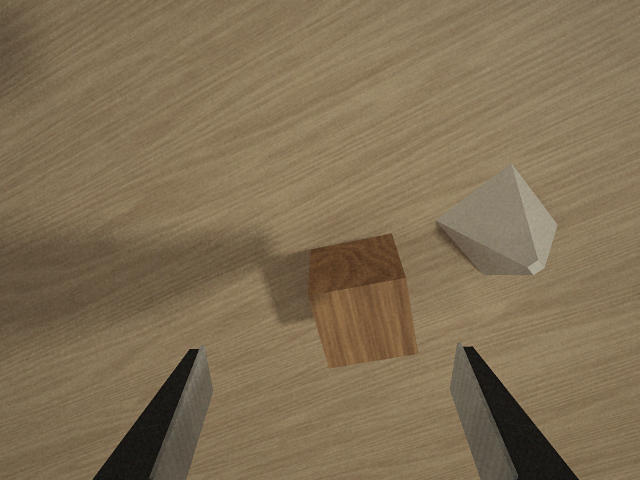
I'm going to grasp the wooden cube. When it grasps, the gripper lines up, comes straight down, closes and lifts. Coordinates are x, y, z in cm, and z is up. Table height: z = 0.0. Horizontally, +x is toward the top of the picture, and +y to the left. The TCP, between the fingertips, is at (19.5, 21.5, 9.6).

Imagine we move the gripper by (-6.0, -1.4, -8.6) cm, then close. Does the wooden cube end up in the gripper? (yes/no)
no

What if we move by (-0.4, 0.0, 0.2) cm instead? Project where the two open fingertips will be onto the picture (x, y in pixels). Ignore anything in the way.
(209, 382) and (452, 380)
